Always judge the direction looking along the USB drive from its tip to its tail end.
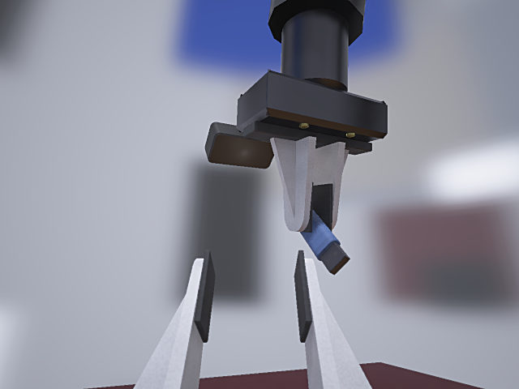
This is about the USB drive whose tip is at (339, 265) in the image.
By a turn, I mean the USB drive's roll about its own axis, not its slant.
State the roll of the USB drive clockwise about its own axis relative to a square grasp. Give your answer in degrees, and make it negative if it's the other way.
+26
